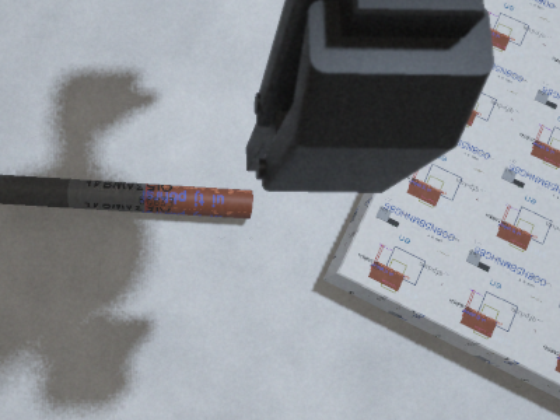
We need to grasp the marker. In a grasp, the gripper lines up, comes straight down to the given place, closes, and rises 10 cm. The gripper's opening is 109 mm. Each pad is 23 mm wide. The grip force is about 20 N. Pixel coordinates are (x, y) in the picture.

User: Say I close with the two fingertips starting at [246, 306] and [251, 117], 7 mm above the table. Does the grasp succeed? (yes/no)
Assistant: yes
